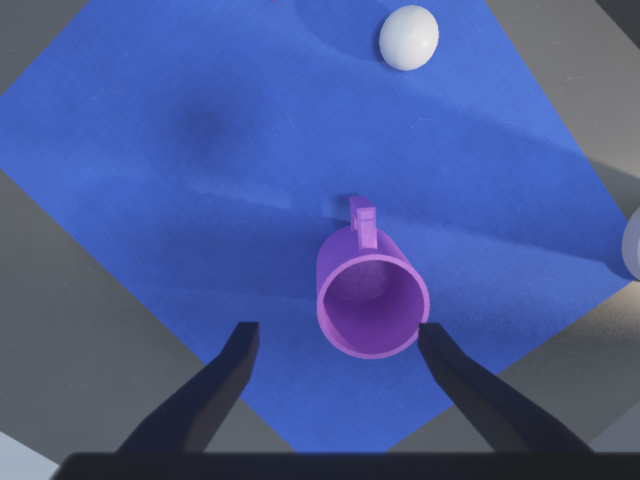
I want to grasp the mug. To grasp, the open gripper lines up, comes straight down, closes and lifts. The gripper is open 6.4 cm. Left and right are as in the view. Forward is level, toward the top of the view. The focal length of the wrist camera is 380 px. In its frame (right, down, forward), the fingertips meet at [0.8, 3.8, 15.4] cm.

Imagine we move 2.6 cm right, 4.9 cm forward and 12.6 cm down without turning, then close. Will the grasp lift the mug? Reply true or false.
false

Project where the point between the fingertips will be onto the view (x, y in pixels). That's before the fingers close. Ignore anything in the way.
[366, 182]

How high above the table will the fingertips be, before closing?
5.5 cm
